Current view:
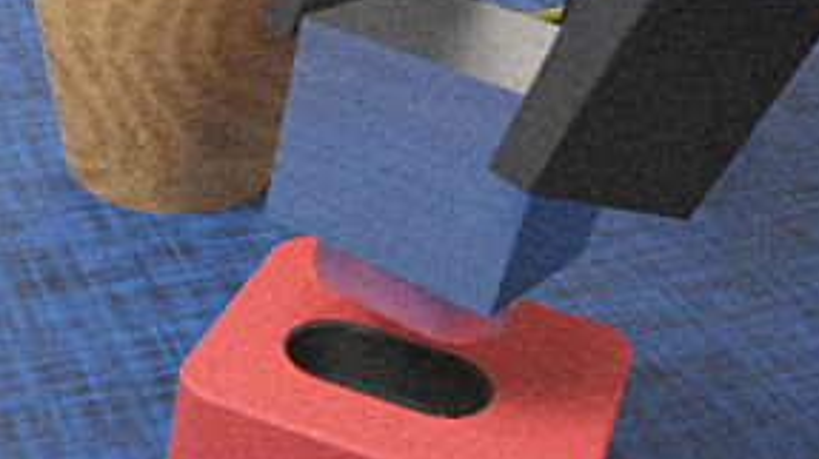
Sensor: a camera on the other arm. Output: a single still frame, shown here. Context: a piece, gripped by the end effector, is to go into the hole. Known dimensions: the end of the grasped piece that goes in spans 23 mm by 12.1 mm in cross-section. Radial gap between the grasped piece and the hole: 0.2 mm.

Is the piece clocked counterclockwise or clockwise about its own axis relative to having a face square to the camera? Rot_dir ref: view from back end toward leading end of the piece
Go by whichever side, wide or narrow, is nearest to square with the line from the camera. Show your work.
Across its leading end, its midline runs from (324, 258) to (492, 336)
Square to the camera, that would run from (309, 273) to (503, 319)
So it's rolled about 24° clockwise
So: clockwise
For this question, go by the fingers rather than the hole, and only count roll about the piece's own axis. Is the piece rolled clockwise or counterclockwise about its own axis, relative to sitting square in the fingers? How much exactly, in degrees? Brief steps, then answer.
Across its leading end, its midline runs from (324, 258) to (492, 336)
Square in the fingers, that would run from (347, 251) to (469, 346)
So it's rolled about 20° counterclockwise
So: counterclockwise, 20°
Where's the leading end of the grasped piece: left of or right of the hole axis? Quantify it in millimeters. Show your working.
Leading end at (405, 296), hole at (386, 366)
Gap along the axis ≈ 9.0 mm
Pushed straight in, it lands at (386, 362)
Its miss has a component of 1.6 px left
Scale that way ≈ 8.86 px/mm
Offset = 1.6 / 8.86 = 0.2 mm
So: left, 0.2 mm
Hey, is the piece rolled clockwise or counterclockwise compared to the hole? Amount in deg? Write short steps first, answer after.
Across its leading end, its midline runs from (324, 258) to (492, 336)
Matched to the hole, that would run from (312, 268) to (502, 325)
So it's rolled about 17° clockwise
So: clockwise, 17°
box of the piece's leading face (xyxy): [314, 253, 499, 344]
